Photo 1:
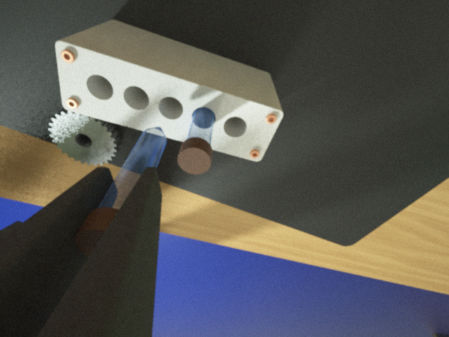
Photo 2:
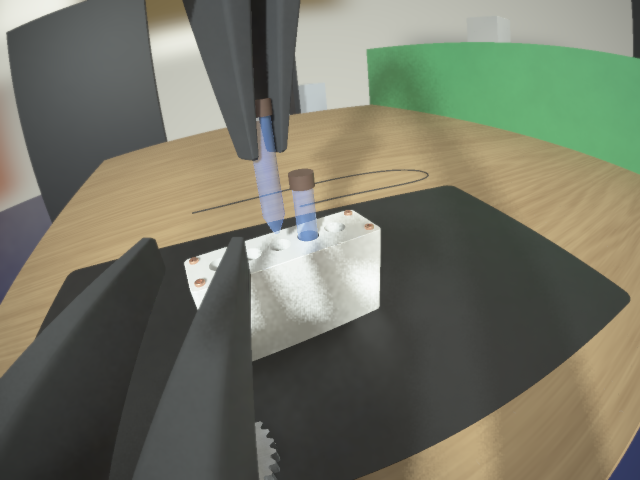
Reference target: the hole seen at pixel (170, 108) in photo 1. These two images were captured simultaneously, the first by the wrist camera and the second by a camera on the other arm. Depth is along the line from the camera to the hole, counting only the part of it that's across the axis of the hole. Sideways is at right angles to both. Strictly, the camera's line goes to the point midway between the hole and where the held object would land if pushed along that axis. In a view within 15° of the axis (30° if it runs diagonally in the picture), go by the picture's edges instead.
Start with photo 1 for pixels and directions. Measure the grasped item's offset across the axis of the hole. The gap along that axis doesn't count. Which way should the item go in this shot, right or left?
It should go right.
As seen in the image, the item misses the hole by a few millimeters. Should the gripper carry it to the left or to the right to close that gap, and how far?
To the right, 1 mm
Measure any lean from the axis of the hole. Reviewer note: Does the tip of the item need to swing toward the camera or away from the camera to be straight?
The tip needs to swing 3° toward the camera.
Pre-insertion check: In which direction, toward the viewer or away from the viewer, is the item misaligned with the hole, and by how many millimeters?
Away from the viewer, 7 mm
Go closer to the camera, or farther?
Closer.
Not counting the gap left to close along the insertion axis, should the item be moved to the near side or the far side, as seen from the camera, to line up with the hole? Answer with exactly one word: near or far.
near
